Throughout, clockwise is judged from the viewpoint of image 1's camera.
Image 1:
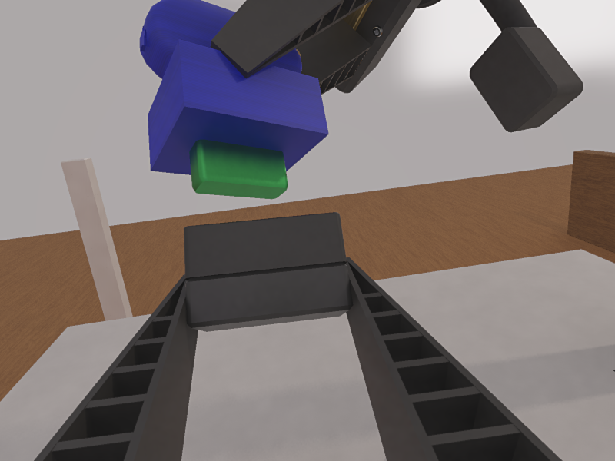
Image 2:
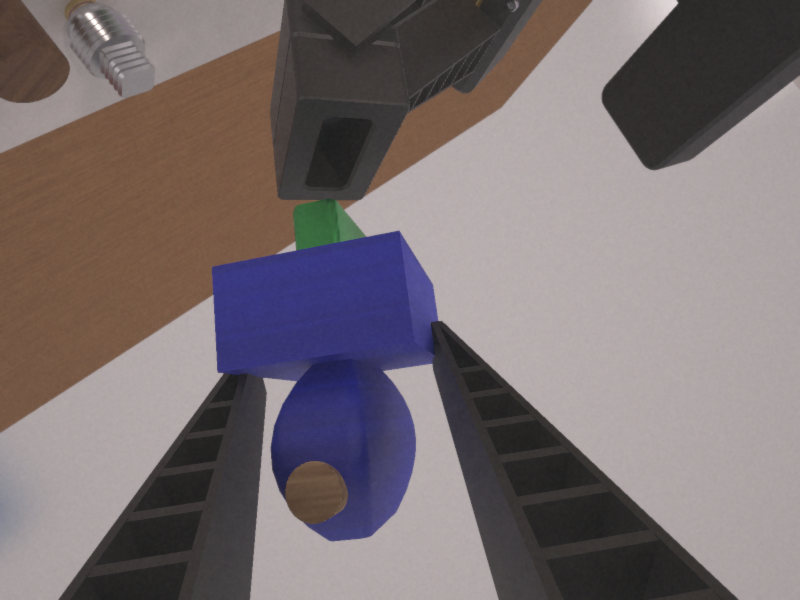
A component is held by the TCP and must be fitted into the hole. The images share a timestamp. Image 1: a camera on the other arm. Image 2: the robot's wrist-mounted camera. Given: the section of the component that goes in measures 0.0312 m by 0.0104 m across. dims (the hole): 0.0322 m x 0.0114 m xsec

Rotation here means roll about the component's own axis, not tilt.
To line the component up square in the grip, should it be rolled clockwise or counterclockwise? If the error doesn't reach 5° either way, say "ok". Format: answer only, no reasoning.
counterclockwise

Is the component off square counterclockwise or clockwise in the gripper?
clockwise
